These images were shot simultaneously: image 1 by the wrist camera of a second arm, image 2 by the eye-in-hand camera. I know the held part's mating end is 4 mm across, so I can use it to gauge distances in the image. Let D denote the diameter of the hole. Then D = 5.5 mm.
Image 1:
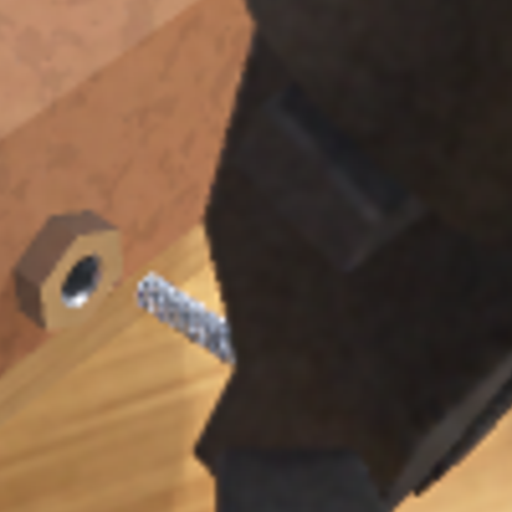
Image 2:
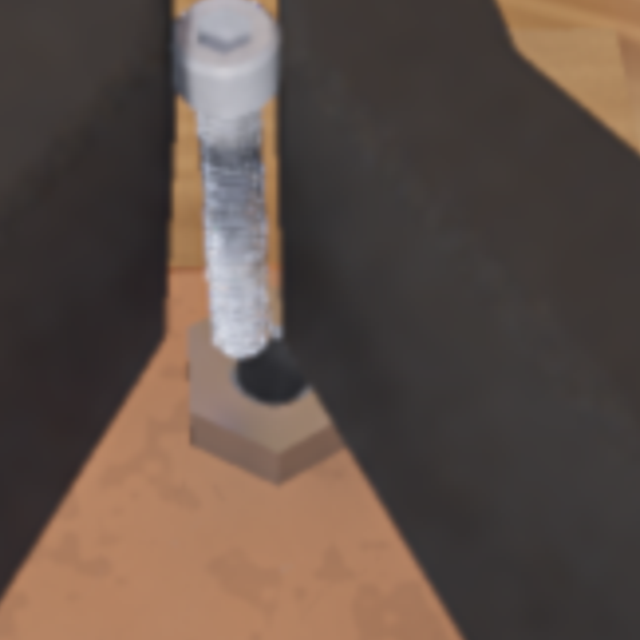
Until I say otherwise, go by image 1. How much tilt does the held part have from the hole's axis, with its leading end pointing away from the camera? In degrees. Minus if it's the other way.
-1
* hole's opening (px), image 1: (82, 280)
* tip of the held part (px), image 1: (146, 289)
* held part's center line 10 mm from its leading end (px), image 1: (214, 334)
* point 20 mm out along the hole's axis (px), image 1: (211, 373)
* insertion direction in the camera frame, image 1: [-0.69, -0.57, 0.45]
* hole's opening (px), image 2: (273, 366)
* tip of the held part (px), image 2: (241, 333)
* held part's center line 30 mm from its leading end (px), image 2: (224, 41)
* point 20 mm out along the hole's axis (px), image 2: (278, 195)
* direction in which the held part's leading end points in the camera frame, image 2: [0.04, 0.67, 0.74]
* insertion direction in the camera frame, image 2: [0.01, 0.67, 0.74]
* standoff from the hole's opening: 7.8 mm
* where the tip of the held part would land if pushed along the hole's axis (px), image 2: (241, 395)
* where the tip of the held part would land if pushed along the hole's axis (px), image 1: (96, 254)
